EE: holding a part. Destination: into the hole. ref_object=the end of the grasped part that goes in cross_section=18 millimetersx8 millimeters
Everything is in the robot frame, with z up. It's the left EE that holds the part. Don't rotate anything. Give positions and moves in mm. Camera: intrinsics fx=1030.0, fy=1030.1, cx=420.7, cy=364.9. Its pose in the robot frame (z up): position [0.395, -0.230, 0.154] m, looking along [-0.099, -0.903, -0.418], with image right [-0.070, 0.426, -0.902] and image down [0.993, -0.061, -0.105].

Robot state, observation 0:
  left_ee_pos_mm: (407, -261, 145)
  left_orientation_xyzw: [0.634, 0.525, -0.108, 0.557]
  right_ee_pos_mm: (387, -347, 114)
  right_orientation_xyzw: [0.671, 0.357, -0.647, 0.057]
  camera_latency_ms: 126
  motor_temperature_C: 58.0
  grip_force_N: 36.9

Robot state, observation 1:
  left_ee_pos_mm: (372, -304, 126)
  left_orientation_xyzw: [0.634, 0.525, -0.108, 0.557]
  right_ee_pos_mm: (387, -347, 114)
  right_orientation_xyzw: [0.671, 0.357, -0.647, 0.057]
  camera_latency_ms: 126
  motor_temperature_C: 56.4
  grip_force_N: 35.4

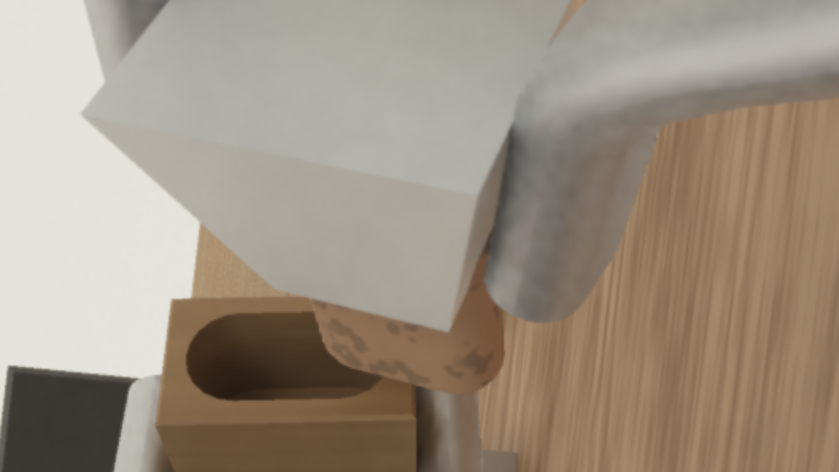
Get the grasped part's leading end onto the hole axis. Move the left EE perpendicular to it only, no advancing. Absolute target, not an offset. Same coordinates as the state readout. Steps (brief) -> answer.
Now at (372, -304, 126)
Move by (-1, -6, 11)
x: 372 - 1 = 371
y: -304 - 6 = -310
z: 126 + 11 = 137
Answer: (371, -310, 137)

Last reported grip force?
35.4 N
